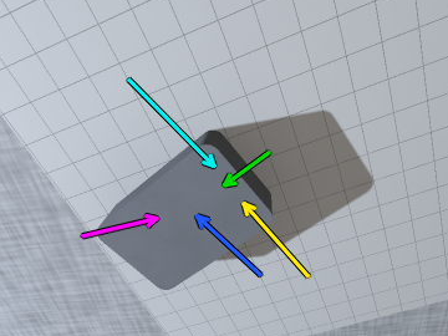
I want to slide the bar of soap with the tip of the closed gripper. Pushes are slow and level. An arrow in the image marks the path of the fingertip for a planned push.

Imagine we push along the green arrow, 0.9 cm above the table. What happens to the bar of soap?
It slides along with almost no turn.
